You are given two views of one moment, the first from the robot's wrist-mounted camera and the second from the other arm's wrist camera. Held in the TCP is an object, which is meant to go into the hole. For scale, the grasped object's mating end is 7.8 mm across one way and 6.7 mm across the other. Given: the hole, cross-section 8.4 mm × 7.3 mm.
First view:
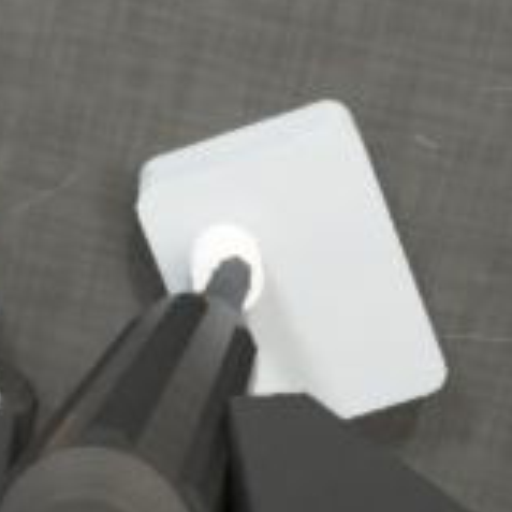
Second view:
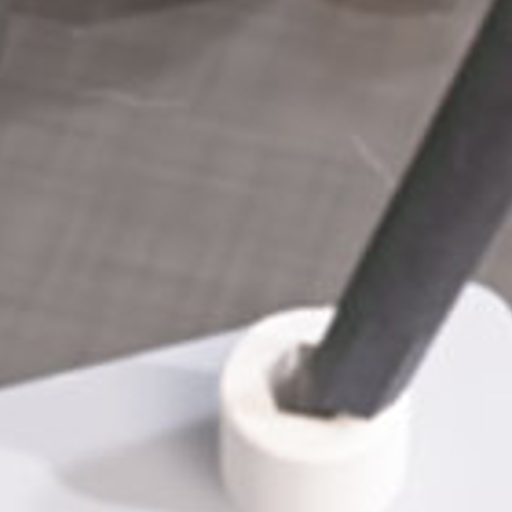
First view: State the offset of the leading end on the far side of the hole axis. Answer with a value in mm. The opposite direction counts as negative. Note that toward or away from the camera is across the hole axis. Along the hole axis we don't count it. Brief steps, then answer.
The first view: leading end at (235, 273), hole at (227, 282)
The second view: leading end at (350, 389), hole at (314, 380)
Let g be the gap along the axis, d the offset away from the first view's camera, and s the offset to the right in the first view
s ≈ 1.8 mm
In the first view it looks -1.7 mm out along the axis: 0.49 g + 0.87 d - 0.01 s = -1.7
In the second view it looks -0.6 mm out along the axis: 0.61 g - 0.05 d - 0.79 s = -0.6
Solving: g = 1.1 mm, d = -2.6 mm
Answer: -2.6
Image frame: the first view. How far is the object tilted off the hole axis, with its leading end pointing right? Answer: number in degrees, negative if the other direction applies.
6
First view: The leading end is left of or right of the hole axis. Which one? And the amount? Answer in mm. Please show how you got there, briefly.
Leading end at (235, 273), hole at (227, 282)
Gap along the axis ≈ 1.2 mm
Pushed straight in, it lands at (235, 270)
Its miss has a component of 8.7 px right
Scale that way ≈ 4.93 px/mm
Offset = 8.7 / 4.93 = 1.8 mm
Answer: right, 1.8 mm
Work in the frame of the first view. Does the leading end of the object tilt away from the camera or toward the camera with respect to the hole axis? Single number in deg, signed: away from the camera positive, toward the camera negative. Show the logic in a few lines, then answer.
Leading end at (235, 273)
50 mm back along its center line: (209, 327)
If it were straight, that would be at (251, 435)
The difference has a component of 97.9 px toward the camera
At about 5.85 px/mm, that's 97.9 / 5.85 = 16.7 mm
Its rear end leans asin(16.7 / 50) = 20° that way, so its leading end points away from the camera
Answer: 20
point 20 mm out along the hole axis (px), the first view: (232, 338)
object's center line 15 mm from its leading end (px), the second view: (426, 248)
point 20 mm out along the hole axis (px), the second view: (318, 203)
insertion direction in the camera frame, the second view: [0.05, 0.53, 0.85]
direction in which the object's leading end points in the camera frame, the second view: [-0.29, 0.59, 0.75]
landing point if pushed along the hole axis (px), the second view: (349, 398)
